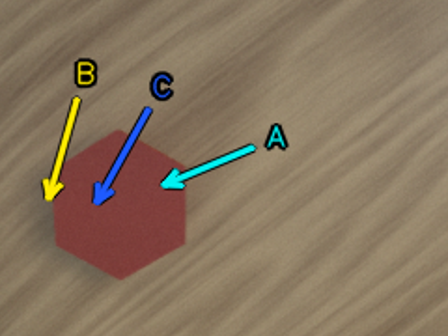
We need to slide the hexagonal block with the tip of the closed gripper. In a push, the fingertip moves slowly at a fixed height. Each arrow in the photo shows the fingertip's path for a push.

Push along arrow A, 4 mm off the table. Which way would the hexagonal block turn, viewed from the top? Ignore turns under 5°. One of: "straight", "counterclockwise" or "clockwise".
straight
